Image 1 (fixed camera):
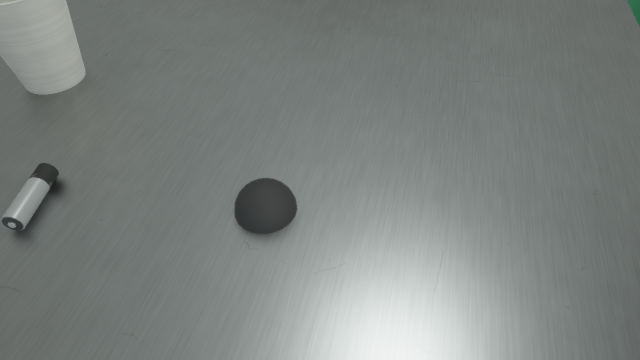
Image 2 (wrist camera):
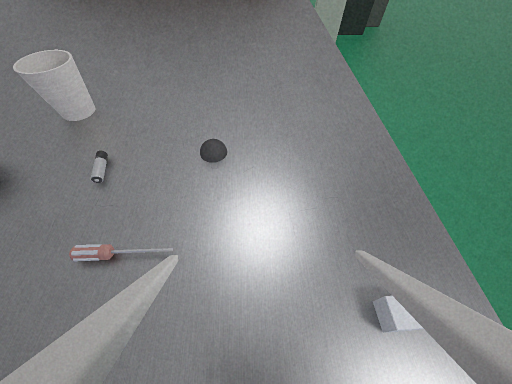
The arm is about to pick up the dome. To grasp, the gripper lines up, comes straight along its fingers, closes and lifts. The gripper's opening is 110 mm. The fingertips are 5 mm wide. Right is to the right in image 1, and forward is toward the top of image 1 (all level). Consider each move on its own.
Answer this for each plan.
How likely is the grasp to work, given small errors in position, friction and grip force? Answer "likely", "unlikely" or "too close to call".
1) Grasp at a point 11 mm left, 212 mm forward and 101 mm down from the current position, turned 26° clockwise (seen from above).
too close to call
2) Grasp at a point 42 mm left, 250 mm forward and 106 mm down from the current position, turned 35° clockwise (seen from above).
unlikely
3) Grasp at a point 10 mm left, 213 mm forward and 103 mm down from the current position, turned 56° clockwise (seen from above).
likely
